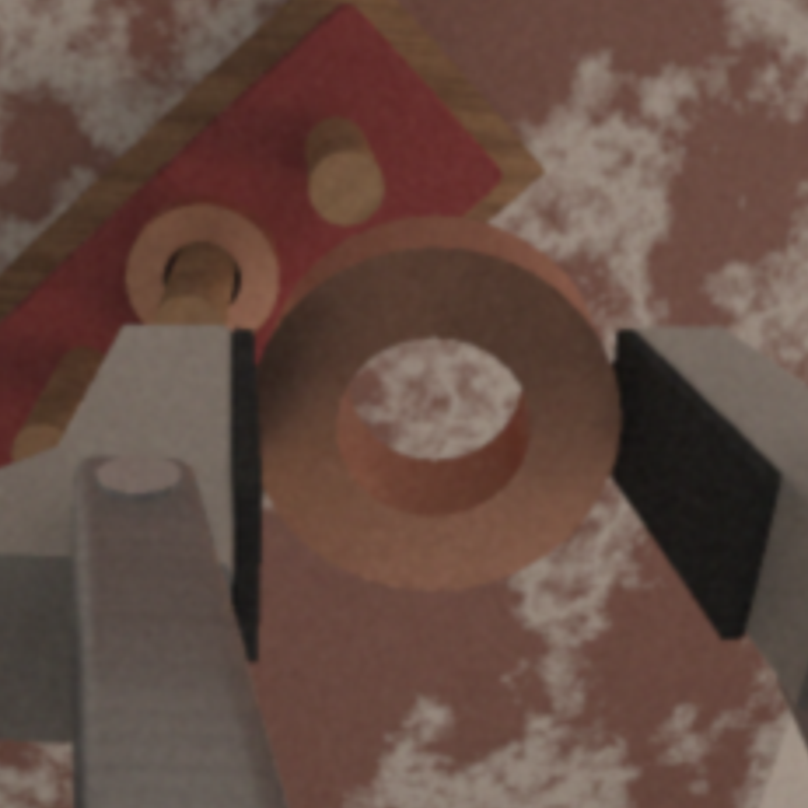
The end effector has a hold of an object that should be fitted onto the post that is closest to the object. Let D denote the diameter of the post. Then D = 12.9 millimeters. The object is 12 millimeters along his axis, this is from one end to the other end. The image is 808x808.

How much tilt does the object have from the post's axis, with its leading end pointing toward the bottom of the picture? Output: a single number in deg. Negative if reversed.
0
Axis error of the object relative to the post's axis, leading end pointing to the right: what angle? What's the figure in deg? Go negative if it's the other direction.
7
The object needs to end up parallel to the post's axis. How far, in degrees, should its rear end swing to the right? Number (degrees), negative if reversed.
7
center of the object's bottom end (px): (434, 380)
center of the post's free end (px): (346, 188)
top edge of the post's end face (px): (347, 151)
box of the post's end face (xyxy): [309, 151, 383, 225]
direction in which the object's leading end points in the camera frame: [0.18, -0.25, 0.95]
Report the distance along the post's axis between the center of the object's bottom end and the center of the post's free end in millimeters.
Can't tell exactly from nearly end-on: roughly 83 to 103 mm. A side view would help.
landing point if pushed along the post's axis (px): (369, 189)
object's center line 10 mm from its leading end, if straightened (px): (448, 422)
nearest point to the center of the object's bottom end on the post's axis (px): (392, 378)
